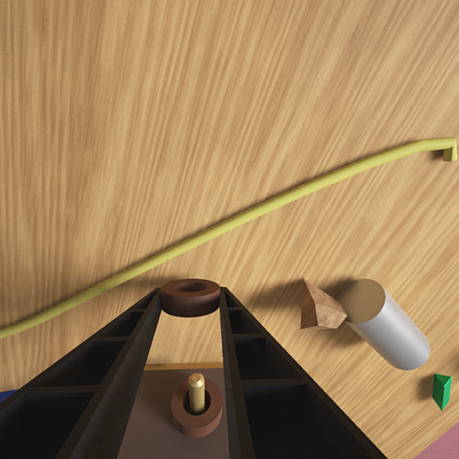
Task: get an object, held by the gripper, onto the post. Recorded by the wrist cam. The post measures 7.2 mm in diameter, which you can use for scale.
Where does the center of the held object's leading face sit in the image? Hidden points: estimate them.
x=190, y=305
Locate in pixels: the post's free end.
x=196, y=377
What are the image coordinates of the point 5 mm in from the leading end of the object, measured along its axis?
x=190, y=294
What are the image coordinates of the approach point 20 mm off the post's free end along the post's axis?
x=195, y=348
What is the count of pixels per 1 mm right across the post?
2.2
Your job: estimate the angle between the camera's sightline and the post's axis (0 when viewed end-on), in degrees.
34°
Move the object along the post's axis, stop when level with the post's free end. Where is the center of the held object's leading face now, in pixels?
x=192, y=359
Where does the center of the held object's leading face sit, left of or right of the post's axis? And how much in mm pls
Left, 1.6 mm
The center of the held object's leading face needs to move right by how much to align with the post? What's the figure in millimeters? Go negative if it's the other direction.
1.6
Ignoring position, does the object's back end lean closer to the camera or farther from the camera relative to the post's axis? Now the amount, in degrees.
Farther, 21°
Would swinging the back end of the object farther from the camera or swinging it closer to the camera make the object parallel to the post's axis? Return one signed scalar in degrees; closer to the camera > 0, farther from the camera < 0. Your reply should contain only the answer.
21
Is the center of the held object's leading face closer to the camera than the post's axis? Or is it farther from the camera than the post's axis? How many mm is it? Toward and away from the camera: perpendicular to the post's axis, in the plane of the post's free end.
Farther, 9.7 mm
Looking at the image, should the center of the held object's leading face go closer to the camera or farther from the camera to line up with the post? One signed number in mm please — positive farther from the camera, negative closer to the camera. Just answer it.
-9.7
